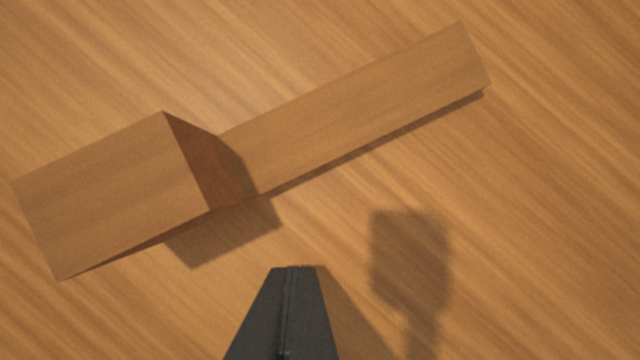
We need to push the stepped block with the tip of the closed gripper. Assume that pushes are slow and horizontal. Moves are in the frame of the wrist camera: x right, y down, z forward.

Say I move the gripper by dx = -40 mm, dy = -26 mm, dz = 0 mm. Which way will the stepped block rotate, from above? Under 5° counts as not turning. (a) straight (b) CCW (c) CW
c

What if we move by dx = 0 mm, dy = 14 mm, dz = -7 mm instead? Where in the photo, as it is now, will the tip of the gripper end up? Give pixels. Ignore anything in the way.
[291, 316]
